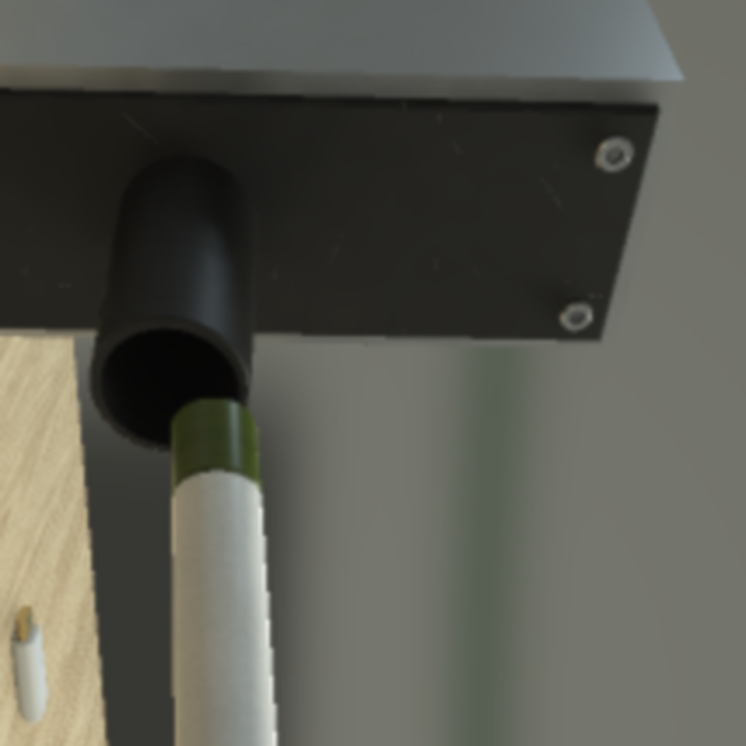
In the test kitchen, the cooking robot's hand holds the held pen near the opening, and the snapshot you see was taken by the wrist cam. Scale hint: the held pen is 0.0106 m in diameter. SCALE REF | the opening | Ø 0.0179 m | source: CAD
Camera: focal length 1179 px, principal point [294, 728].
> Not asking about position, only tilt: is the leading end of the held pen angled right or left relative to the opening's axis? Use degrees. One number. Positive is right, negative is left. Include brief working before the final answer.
Leading end at [213, 424]
30 mm back along its center line: [221, 621]
If it were straight, that would be at [201, 596]
The difference has a component of 22.6 px right
At about 9.14 px/mm, that's 22.6 / 9.14 = 2.5 mm
Its tail end leans asin(2.5 / 30) = 5° that way, so its leading end points left
Answer: -5
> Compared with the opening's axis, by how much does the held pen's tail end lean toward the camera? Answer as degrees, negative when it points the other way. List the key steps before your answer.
If it were straight, the held pen would be seen about 37° from end-on
It's seen about 45° from end-on
Its tail end leans 45 - 37 = 8° away from the camera, so its leading end points toward the camera
Answer: -8
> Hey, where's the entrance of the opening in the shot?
[170, 389]
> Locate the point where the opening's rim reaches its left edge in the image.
[100, 381]
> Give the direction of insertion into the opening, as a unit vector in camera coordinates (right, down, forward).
[0.00, -0.78, 0.62]
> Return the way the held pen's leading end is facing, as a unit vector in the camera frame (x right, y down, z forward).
[-0.06, -0.86, 0.51]
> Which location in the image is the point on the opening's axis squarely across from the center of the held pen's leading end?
[166, 426]
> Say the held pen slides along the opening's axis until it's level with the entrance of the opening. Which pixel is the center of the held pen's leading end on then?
[216, 388]
